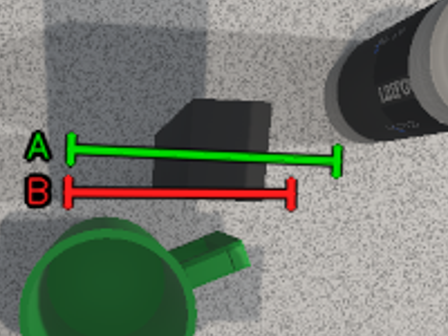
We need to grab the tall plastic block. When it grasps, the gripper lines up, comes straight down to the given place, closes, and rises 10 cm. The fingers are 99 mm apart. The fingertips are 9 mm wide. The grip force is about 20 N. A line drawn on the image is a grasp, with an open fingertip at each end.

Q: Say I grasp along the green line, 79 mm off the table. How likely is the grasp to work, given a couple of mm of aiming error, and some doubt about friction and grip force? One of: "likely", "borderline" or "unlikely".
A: likely
